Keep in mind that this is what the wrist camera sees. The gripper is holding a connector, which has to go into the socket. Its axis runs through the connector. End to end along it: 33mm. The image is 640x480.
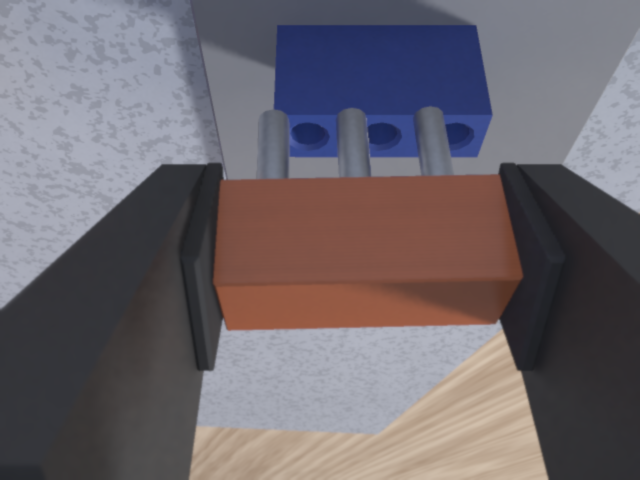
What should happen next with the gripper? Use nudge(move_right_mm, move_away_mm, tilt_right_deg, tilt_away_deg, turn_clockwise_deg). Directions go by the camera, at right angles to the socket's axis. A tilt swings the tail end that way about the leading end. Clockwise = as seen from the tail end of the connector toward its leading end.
nudge(4.5, 7.2, -2, 3, 0)
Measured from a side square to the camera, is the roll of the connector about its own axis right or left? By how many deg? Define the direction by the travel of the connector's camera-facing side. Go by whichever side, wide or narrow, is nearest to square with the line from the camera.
right, 6°
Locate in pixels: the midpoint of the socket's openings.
x=379, y=137
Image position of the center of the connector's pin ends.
x=351, y=119
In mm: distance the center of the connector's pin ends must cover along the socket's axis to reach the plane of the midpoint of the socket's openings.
1.9 mm
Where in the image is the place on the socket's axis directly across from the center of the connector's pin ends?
x=380, y=146
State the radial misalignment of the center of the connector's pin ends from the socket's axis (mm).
8.5 mm
